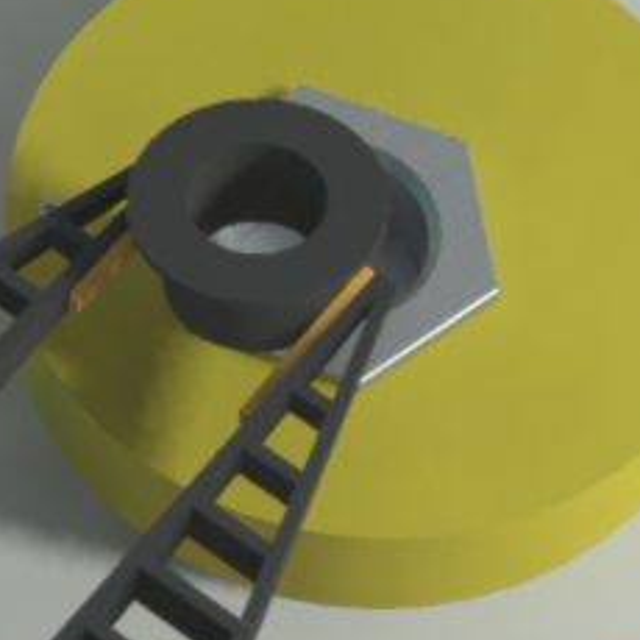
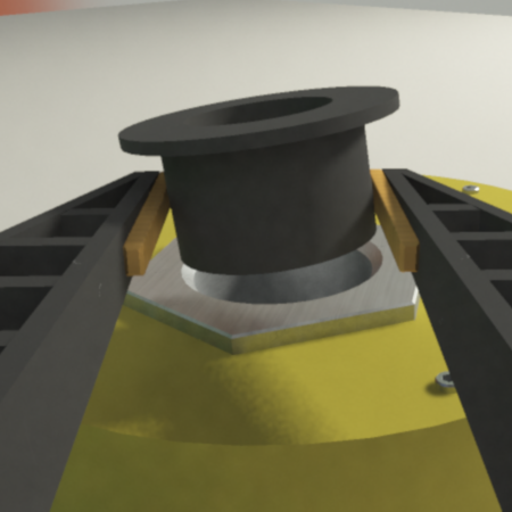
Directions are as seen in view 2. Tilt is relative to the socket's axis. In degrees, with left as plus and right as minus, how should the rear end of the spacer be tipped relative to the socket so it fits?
-4°
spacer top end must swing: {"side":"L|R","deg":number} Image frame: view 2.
{"side":"R","deg":4}
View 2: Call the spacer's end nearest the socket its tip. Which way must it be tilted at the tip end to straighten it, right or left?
left
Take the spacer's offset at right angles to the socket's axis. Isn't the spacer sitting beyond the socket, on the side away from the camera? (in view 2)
No
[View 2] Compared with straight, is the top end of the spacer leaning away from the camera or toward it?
Away
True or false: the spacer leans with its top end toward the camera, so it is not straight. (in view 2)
False
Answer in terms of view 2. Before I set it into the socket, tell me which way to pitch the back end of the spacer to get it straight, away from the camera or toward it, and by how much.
Toward the camera by 4°
